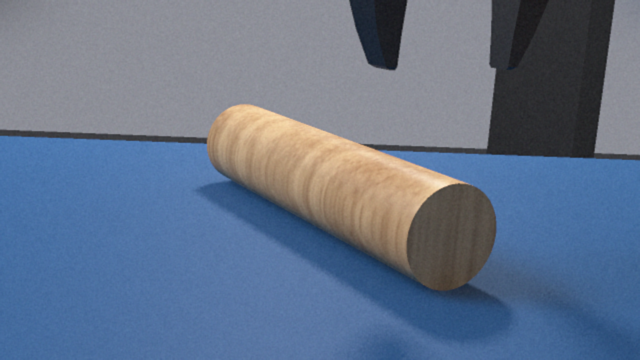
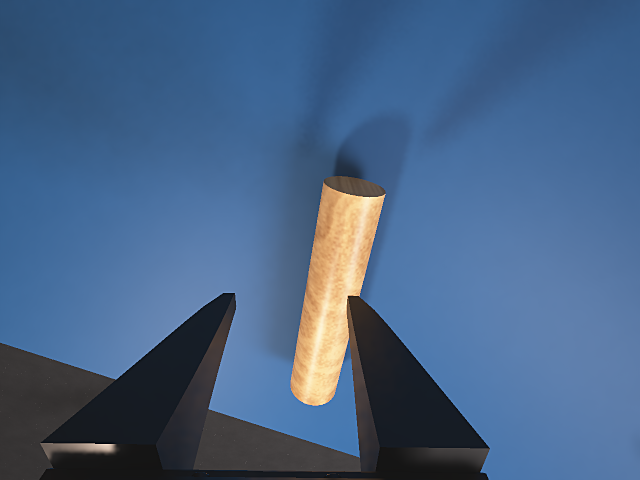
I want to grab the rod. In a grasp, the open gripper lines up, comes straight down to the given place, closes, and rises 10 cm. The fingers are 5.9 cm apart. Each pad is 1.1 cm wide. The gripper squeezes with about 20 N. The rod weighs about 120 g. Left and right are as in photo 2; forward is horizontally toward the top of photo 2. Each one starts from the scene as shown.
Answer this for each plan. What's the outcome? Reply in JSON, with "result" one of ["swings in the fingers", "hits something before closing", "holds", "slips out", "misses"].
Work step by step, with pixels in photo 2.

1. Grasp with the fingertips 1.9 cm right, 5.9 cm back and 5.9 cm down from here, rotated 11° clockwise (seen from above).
Open fingertips: (286, 309) and (361, 322)
Their height above the table: 1.2 cm
Way in: clear.
The fingers overlap it by 2.6 cm from their tips.
Width at the pads: 3.8 cm
Once gripped, the pads press on it head-on.
Weight: about 120 g
Center of mass: (330, 301), 2.0 cm horizontally from the middle of where it's gripped
The pads can hold that.
Answer: {"result": "holds"}

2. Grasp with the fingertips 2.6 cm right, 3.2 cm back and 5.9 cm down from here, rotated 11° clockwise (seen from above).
Open fingertips: (294, 279) and (373, 293)
Their height above the table: 1.1 cm
Way in: clear.
The fingers overlap it by 2.7 cm from their tips.
Width at the pads: 3.8 cm
Once gripped, the pads press on it head-on.
Weight: about 120 g
Center of mass: (330, 301), 0.7 cm horizontally from the middle of where it's gripped
The pads can hold that.
Answer: {"result": "holds"}

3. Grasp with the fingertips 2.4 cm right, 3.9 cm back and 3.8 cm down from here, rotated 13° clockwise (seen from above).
Open fingertips: (290, 304) and (372, 321)
Their height above the table: 3.2 cm
Way in: clear.
The fingers overlap it by 0.6 cm from their tips.
They meet a corner or a slope.
That's too steep for friction to hold.
Answer: {"result": "slips out"}

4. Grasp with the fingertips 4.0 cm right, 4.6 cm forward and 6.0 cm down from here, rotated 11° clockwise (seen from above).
Open fingertips: (313, 173) and (403, 193)
Their height above the table: 1.1 cm
Way in: clear.
The fingers overlap it by 2.7 cm from their tips.
Width at the pads: 3.7 cm
Once gripped, the pads press on it head-on.
Weight: about 120 g
Center of mass: (330, 301), 8.6 cm horizontally from the middle of where it's gripped
The pads can hold that.
Answer: {"result": "holds"}

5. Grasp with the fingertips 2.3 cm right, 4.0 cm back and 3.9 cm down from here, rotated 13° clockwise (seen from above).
Open fingertips: (289, 304) and (371, 321)
Their height above the table: 3.1 cm
Way in: clear.
The fingers overlap it by 0.7 cm from their tips.
They meet a corner or a slope.
That's too steep for friction to hold.
Answer: {"result": "slips out"}
